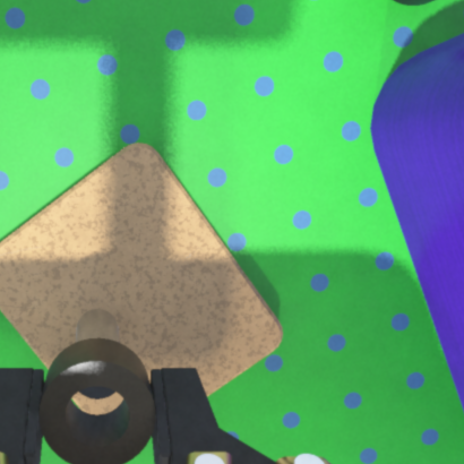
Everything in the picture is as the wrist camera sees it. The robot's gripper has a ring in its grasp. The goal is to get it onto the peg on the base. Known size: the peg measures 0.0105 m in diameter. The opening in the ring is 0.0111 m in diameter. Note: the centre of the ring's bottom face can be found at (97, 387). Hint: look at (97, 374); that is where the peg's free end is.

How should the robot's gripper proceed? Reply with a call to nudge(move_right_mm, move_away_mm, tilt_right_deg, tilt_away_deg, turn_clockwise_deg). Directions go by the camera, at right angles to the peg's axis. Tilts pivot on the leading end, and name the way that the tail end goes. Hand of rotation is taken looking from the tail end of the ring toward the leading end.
nudge(0.0, -0.1, 0, 0, 0)
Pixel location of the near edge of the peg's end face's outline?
(97, 350)
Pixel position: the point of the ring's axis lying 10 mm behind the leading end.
(97, 408)
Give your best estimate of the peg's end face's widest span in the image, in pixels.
52 px
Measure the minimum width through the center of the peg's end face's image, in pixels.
49 px
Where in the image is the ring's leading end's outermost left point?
(45, 387)
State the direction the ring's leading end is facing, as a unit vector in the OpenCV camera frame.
[0.00, -0.21, 0.98]
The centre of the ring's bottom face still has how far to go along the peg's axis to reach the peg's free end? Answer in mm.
6.6 mm
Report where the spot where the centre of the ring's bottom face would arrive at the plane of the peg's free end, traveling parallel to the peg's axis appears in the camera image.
(97, 375)
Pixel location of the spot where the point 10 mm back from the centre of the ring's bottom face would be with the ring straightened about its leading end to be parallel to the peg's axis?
(97, 408)
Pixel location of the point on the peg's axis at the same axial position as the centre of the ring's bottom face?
(97, 387)
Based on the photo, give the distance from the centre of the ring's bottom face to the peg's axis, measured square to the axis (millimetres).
0.1 mm
